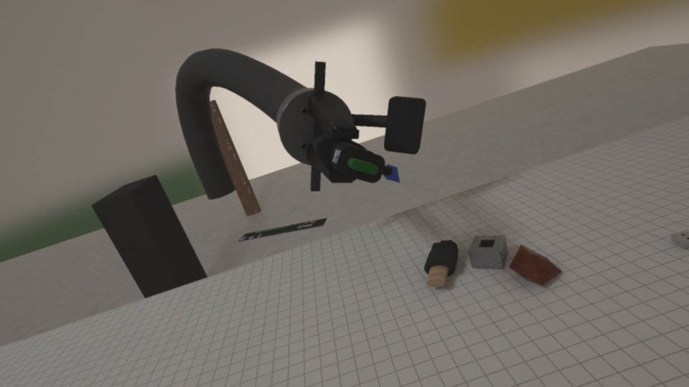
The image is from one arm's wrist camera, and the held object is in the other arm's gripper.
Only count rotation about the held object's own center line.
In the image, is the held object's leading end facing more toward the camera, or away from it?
toward
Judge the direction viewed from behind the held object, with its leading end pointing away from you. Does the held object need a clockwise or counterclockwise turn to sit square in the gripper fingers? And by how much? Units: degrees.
clockwise, 15°
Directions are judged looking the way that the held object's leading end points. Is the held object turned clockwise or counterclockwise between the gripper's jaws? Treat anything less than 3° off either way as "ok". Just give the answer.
counterclockwise
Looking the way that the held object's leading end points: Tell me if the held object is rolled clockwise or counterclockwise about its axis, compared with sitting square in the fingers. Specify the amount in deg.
counterclockwise, 15°
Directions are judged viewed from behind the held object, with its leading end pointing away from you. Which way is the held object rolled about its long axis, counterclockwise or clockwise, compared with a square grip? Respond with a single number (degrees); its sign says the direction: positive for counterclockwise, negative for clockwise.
15
